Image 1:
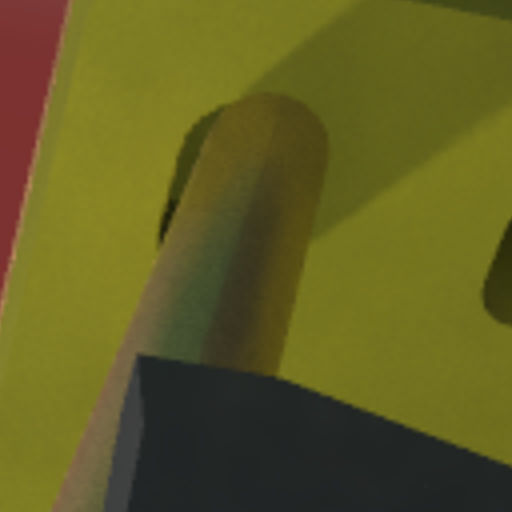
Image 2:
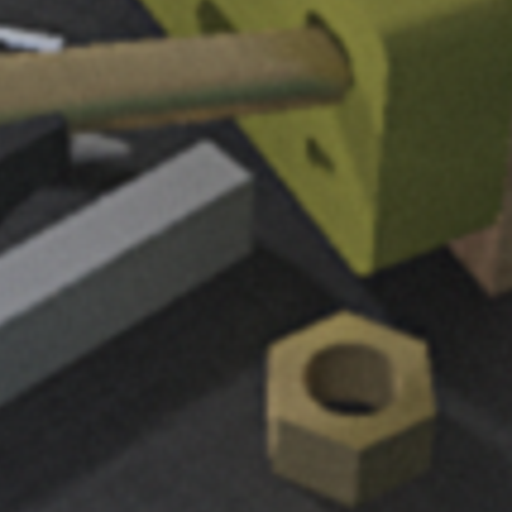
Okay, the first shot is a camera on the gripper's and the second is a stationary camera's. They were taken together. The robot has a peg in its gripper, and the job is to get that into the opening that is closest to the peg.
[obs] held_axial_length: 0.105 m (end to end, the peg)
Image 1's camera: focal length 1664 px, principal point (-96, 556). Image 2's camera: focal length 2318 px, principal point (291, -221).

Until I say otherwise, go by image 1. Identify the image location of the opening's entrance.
(231, 201)

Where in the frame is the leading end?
(254, 190)

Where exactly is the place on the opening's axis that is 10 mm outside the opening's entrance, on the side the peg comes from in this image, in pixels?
(237, 232)

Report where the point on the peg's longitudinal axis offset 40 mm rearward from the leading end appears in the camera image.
(206, 339)

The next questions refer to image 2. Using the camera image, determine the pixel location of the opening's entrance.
(328, 50)

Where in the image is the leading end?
(326, 65)

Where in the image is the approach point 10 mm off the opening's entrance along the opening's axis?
(293, 62)

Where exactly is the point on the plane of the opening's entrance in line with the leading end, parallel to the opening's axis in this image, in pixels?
(333, 62)

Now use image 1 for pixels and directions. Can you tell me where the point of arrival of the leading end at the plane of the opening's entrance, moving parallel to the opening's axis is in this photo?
(253, 184)

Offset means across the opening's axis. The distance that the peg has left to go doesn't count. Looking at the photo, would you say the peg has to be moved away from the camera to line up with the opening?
Yes

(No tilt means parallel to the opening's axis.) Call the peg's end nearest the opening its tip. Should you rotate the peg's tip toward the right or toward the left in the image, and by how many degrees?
Toward the left, 12°

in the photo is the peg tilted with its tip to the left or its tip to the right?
right

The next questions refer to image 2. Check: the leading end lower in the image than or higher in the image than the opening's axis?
lower

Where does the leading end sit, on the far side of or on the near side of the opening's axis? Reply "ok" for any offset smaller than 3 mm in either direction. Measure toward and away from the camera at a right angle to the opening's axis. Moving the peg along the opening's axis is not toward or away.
ok
